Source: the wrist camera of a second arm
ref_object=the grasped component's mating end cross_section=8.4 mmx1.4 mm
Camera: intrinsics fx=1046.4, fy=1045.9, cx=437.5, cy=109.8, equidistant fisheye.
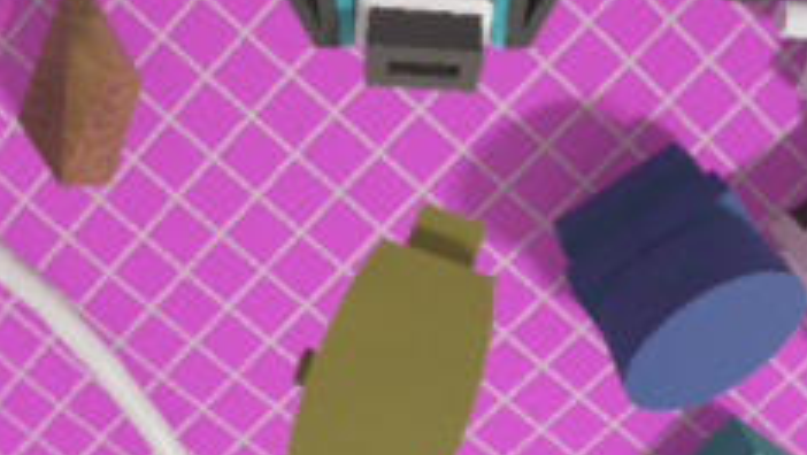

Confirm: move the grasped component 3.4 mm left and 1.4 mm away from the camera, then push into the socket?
No. Tilt the grasped component's tail end 21 deg right and 22 deg towards the camera, pivoting on its tip. Then make that move, and slide it straight in.
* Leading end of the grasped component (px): (454, 213)
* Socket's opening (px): (423, 69)
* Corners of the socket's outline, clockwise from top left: (388, 60), (460, 65), (458, 78), (386, 73)
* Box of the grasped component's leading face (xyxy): [422, 200, 486, 225]
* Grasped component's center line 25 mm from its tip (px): (382, 413)
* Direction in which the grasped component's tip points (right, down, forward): [0.33, -0.91, 0.25]
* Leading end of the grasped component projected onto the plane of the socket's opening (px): (449, 62)
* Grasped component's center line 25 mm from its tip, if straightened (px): (460, 411)
